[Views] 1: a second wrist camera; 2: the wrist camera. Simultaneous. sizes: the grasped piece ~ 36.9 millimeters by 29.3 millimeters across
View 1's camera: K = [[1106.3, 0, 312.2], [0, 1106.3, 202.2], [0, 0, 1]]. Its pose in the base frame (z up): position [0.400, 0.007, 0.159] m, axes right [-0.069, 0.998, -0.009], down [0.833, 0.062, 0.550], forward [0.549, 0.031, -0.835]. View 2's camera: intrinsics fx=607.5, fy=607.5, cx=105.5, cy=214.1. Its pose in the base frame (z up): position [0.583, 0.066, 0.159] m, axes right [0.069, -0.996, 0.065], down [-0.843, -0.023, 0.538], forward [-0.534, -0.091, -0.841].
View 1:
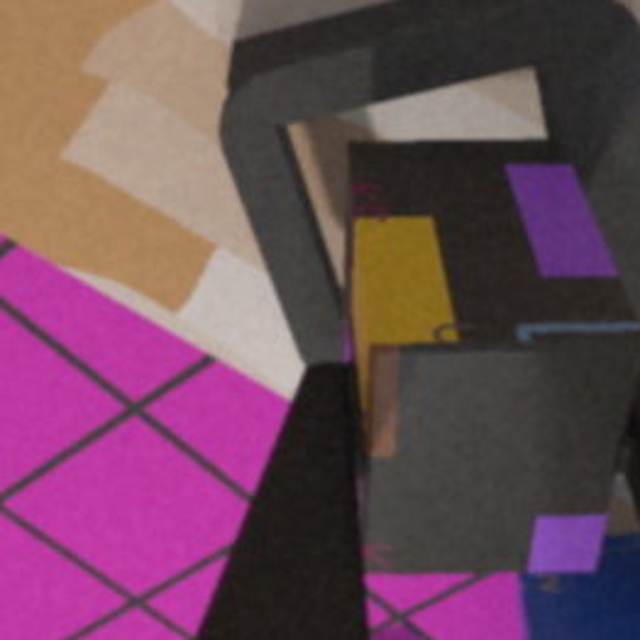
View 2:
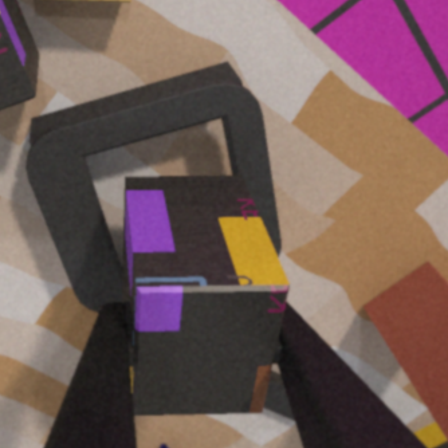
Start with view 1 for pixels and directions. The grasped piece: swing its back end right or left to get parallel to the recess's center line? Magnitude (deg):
left, 2 degrees
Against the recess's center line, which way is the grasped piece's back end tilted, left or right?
right
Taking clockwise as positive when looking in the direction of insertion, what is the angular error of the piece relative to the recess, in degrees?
16°
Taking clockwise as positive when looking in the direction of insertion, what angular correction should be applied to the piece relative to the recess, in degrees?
-16°
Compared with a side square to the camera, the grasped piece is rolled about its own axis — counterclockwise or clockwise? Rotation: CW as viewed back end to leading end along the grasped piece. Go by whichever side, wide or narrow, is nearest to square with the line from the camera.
clockwise
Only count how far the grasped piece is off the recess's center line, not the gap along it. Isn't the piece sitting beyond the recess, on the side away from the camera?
No
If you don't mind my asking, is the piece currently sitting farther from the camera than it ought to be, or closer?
closer
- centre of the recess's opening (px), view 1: (440, 223)
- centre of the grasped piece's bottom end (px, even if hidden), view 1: (443, 246)
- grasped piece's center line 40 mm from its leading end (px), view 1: (486, 444)
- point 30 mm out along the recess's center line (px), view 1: (460, 351)
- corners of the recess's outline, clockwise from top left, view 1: (285, 129), (535, 70), (579, 307), (360, 352)
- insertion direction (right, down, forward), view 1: [0.01, -0.55, 0.84]
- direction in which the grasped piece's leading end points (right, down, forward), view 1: [-0.03, -0.54, 0.84]
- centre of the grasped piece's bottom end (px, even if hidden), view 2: (177, 234)
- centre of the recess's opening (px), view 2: (171, 209)
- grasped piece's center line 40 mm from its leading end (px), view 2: (202, 343)
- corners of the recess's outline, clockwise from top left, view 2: (84, 159), (222, 120), (248, 254), (127, 285)
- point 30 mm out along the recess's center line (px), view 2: (190, 277)
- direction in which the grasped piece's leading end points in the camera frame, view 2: [-0.03, -0.54, 0.84]
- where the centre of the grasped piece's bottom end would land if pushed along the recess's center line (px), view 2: (172, 216)
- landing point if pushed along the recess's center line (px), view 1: (437, 211)
